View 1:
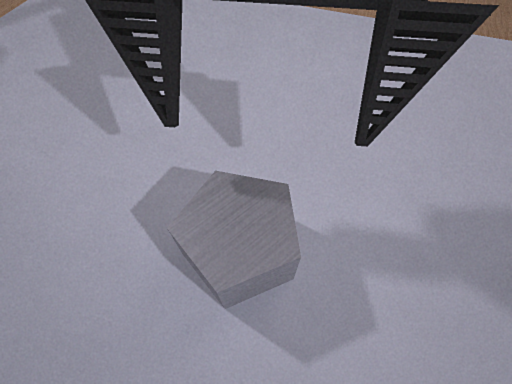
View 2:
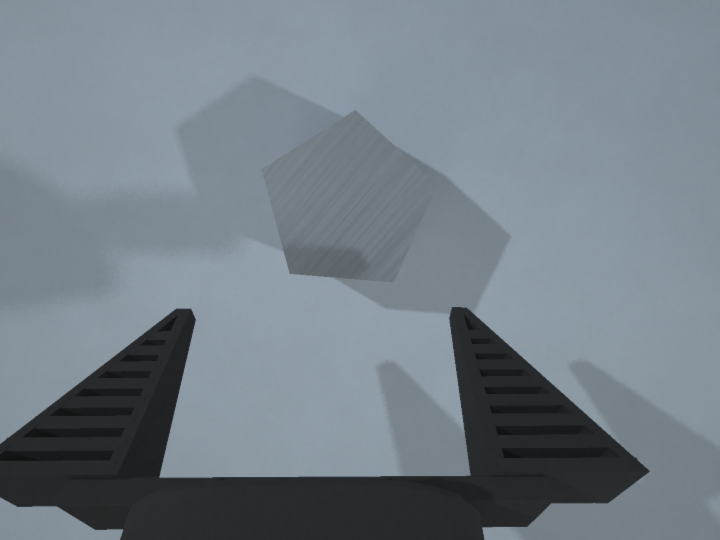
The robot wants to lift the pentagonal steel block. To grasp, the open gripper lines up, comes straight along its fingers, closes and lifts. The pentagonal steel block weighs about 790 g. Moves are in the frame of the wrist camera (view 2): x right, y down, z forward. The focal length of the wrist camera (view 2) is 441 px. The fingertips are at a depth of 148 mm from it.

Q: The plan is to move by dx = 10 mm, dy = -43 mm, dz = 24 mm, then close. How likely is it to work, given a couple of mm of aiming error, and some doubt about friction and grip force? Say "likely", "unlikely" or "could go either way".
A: likely

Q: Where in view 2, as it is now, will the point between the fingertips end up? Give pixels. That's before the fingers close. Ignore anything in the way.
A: (353, 196)

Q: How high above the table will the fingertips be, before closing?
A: 30 mm
